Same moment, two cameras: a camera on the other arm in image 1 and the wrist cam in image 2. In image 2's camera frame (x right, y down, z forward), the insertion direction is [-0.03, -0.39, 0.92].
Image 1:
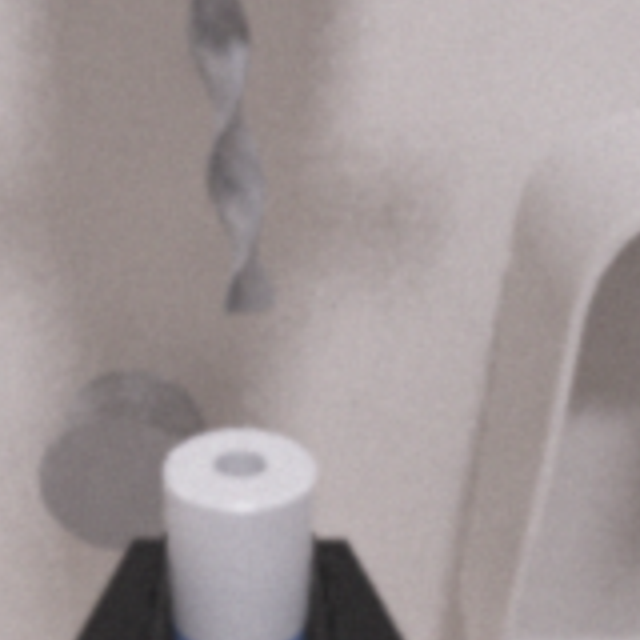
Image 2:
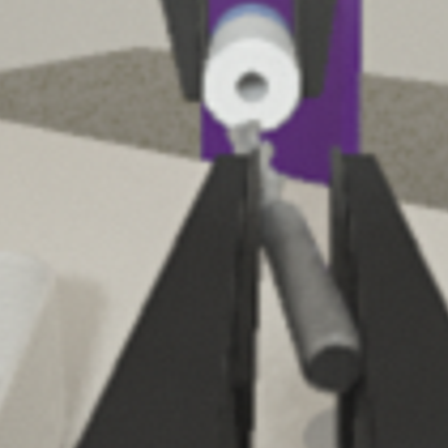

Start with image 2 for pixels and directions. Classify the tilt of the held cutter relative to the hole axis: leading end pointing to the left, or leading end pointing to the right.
left

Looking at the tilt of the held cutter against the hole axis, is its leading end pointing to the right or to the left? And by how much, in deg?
left, 5.7 degrees

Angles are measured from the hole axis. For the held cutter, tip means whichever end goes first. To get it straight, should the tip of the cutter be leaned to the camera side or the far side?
Lean it 4.4° to the camera side.

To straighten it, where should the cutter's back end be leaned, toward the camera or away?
It should be leaned away from the camera.

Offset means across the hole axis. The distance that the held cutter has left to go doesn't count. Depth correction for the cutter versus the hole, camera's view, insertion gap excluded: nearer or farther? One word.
nearer

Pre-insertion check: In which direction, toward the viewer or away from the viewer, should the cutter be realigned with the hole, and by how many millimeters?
Toward the viewer, 1.2 mm

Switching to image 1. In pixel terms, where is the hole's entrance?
(239, 464)

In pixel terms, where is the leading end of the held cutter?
(250, 307)

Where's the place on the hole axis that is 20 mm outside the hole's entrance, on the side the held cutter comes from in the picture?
(239, 238)

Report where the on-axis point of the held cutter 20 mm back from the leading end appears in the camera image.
(221, 60)

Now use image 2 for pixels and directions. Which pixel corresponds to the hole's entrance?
(251, 87)

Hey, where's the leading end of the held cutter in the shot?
(245, 128)

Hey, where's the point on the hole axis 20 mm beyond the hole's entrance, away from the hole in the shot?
(251, 136)

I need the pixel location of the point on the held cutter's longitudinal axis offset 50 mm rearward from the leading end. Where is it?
(309, 300)

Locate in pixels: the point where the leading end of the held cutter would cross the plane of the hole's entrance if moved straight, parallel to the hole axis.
(246, 95)

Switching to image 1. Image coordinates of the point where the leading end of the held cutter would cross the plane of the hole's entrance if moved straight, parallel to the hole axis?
(249, 457)

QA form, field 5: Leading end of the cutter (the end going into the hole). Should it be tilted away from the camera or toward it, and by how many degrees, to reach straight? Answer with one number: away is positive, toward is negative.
-4.1°

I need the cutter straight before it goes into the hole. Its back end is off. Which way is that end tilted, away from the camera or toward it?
Toward the camera.
